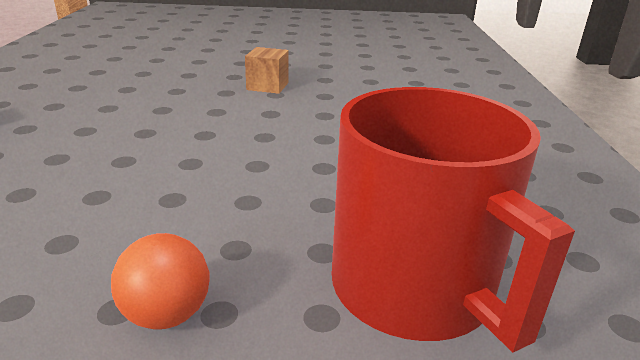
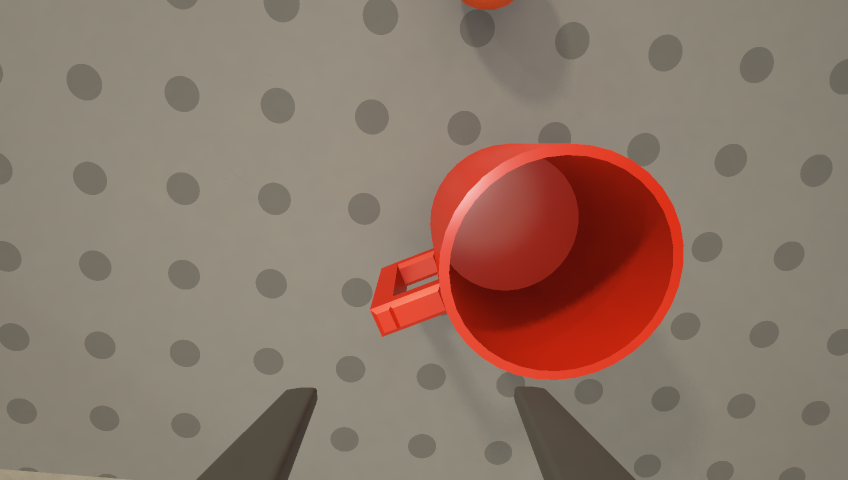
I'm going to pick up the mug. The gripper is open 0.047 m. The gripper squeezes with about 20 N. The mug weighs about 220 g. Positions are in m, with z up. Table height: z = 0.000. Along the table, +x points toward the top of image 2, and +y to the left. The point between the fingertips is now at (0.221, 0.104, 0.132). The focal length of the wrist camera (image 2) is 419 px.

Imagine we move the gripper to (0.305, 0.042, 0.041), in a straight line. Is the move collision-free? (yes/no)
no

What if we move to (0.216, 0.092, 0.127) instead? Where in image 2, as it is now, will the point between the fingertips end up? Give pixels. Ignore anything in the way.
(462, 398)

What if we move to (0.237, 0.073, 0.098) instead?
(515, 281)

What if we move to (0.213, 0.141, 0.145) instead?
(242, 463)

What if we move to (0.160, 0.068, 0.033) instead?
(488, 385)

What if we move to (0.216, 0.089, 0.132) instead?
(478, 410)

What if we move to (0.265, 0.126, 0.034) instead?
(365, 175)

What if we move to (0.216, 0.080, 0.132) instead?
(515, 409)

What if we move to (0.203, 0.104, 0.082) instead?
(416, 356)
